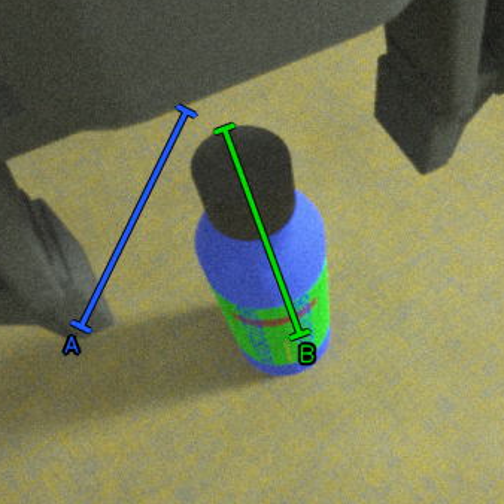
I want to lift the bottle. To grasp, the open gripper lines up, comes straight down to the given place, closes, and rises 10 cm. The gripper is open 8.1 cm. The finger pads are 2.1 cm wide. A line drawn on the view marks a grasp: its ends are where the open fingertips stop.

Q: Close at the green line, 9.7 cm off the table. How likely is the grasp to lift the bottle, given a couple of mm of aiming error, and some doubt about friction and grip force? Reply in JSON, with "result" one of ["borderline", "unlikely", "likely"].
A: {"result": "likely"}
